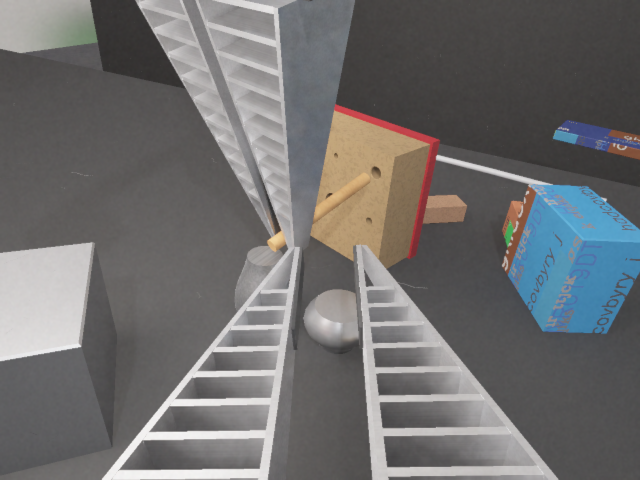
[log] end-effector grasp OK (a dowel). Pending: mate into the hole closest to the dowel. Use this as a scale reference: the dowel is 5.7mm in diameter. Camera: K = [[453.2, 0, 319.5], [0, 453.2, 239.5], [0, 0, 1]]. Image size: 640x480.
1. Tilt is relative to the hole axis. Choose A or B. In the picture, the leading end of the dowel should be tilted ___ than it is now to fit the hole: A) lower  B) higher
A

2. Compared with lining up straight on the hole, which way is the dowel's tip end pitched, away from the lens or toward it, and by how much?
Toward the lens, 10°

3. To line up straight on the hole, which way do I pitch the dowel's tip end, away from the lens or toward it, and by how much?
Away from the lens, 10°

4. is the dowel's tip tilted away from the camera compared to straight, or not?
no
